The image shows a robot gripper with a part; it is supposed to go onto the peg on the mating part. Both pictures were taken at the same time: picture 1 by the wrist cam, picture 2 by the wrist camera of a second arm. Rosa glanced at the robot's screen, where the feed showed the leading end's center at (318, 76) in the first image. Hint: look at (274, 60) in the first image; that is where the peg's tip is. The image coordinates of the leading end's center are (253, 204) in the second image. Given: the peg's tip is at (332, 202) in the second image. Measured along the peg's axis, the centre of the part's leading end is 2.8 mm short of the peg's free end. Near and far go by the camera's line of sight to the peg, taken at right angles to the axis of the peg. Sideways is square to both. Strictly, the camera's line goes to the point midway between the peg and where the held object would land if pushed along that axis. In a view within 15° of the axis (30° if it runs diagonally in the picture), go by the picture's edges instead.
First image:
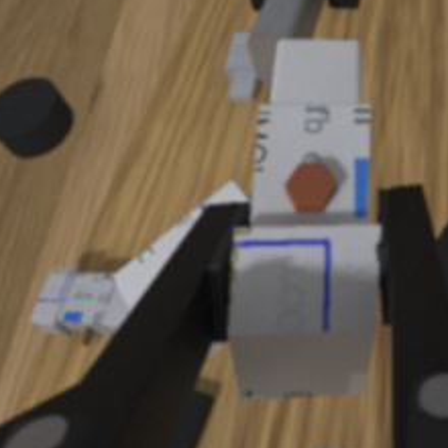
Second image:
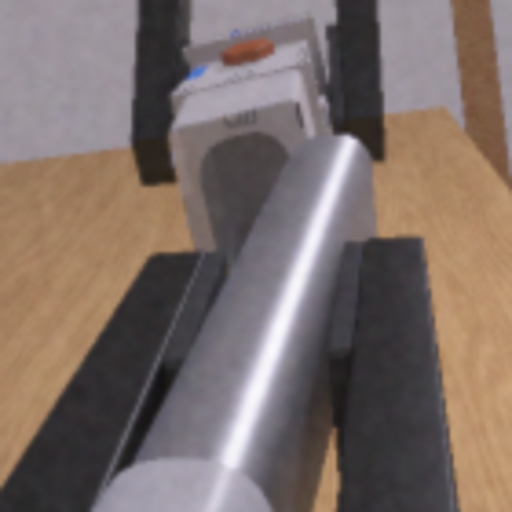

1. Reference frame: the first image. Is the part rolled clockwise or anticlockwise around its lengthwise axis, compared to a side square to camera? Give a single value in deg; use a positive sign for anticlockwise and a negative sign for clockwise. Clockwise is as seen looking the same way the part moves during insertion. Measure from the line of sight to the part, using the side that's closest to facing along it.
1
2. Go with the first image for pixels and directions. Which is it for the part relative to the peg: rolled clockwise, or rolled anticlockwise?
clockwise
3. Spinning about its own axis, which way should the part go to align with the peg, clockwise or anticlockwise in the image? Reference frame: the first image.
It should go anticlockwise.
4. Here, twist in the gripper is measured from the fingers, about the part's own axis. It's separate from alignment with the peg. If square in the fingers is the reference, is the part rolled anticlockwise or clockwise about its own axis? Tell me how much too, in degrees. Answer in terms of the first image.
clockwise, 8 degrees
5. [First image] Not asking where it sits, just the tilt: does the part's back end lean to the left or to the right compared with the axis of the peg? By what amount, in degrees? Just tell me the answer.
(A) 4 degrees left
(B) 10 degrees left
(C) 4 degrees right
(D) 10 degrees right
D
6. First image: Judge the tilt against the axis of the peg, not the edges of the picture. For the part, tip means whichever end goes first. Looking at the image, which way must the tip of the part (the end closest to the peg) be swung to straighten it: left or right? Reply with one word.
right
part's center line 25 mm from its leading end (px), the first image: (312, 193)
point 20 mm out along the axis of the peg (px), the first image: (242, 142)
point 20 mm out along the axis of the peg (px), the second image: (355, 139)
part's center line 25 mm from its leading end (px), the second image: (263, 140)
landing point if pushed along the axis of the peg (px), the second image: (247, 214)
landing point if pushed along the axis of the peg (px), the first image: (322, 66)
